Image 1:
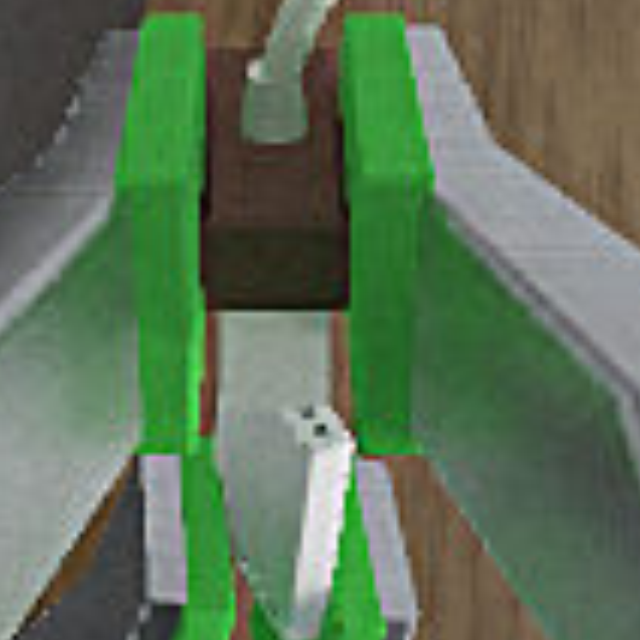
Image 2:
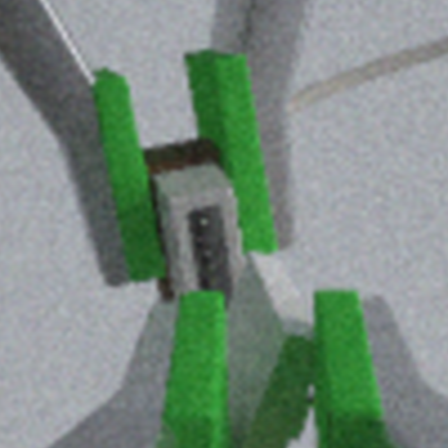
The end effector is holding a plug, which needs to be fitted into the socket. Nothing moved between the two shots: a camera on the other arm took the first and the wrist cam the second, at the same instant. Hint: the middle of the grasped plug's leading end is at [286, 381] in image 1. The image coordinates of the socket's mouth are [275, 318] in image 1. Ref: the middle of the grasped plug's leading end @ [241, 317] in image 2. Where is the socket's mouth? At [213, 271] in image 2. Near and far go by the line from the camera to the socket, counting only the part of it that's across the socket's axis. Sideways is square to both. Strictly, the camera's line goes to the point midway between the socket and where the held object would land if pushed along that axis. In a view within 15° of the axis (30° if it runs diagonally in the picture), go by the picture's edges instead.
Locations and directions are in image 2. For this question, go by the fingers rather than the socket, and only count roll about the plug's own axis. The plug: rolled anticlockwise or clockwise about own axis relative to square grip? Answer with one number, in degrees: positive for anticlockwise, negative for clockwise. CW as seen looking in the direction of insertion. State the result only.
-21

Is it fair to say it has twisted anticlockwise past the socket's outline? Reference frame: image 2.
No

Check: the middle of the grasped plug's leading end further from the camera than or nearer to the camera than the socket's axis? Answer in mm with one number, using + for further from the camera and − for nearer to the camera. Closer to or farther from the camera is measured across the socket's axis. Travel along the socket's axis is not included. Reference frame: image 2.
+3

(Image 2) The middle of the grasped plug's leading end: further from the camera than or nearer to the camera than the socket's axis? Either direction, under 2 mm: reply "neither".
Further

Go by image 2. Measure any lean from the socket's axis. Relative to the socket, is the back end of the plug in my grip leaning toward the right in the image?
No

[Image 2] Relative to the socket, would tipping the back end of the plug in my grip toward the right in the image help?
Yes
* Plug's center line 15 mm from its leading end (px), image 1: [274, 479]
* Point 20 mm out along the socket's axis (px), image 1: [276, 458]
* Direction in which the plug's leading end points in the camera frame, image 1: [0.08, -0.85, -0.53]
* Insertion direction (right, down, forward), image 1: [-0.01, -0.85, -0.53]
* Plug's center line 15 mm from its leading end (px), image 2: [258, 363]
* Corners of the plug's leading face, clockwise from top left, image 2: [248, 249], [280, 258], [234, 382], [202, 374]
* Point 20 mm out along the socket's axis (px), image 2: [244, 322]
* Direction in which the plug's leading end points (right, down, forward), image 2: [-0.17, -0.41, 0.90]
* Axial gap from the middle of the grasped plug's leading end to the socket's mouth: 12 mm
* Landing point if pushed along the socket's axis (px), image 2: [223, 287]
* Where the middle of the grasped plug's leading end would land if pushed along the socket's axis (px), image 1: [286, 297]

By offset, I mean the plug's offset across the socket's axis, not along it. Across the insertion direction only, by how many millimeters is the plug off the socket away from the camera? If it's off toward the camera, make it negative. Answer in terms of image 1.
+3 mm

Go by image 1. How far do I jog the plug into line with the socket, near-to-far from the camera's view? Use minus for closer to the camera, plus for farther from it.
-3 mm
